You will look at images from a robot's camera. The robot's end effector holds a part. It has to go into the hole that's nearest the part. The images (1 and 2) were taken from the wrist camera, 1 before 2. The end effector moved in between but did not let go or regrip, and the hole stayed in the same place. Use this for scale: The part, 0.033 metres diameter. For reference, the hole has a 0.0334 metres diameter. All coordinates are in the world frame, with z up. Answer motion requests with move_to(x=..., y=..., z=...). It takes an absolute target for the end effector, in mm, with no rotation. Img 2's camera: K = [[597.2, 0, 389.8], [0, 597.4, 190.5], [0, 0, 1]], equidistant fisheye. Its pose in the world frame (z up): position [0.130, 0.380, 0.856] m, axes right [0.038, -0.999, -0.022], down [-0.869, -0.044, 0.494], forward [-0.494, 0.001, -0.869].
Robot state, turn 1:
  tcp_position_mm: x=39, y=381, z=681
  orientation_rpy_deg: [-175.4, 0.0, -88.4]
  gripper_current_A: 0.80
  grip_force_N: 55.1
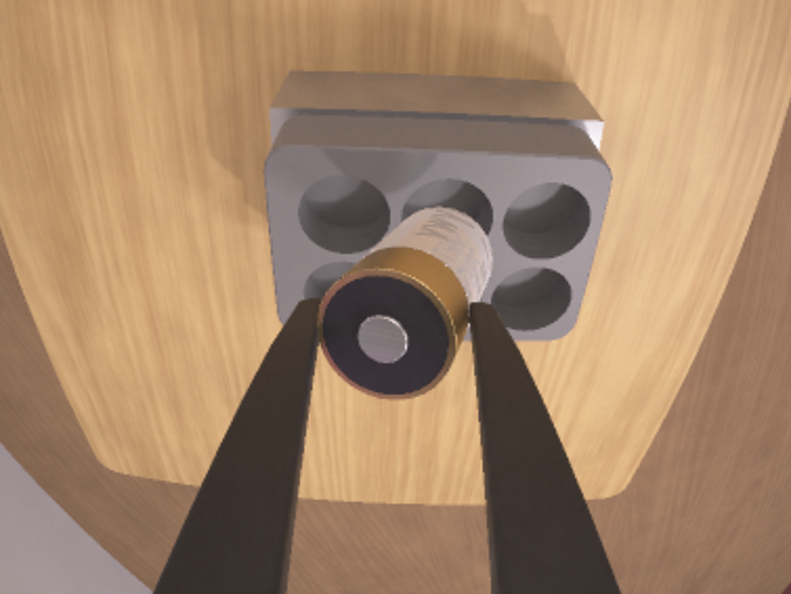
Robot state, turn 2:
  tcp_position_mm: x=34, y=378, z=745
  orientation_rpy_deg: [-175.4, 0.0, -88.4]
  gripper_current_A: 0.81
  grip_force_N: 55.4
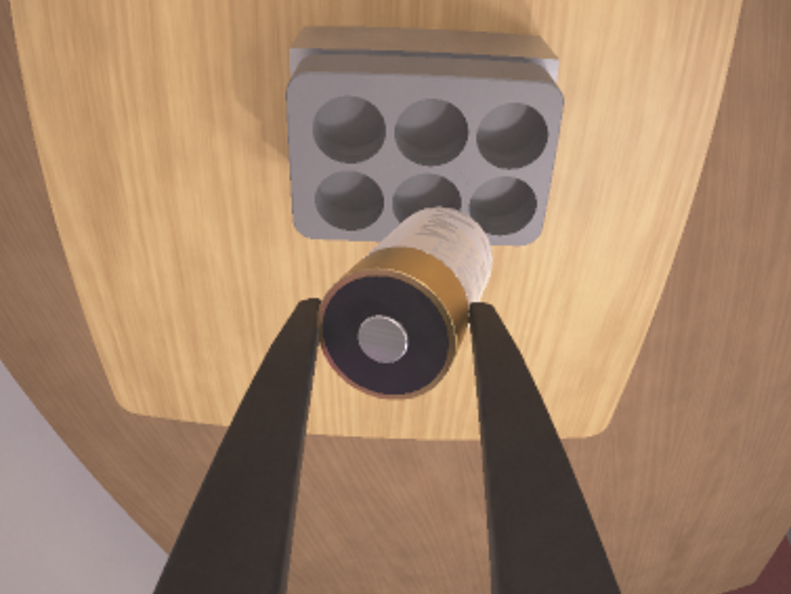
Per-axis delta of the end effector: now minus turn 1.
x=-5, y=-3, z=64

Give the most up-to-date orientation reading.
[-175.4, 0.0, -88.4]

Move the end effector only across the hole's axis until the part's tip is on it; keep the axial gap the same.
move_to(x=36, y=378, z=745)
